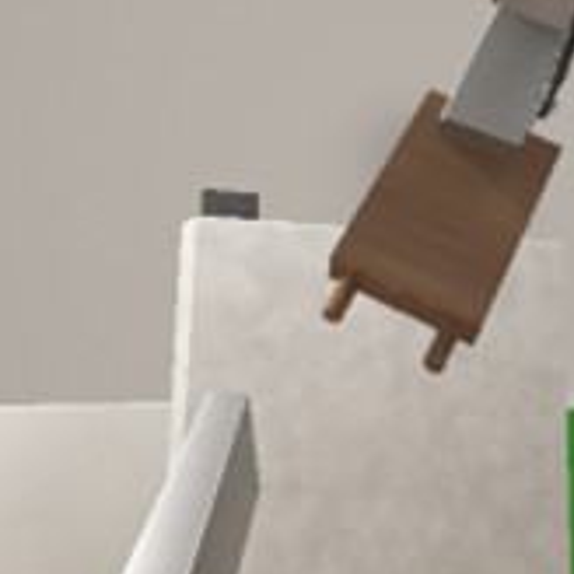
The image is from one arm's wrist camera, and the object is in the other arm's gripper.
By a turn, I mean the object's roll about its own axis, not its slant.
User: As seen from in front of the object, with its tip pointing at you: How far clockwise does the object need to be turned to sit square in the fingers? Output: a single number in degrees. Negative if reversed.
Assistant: -2
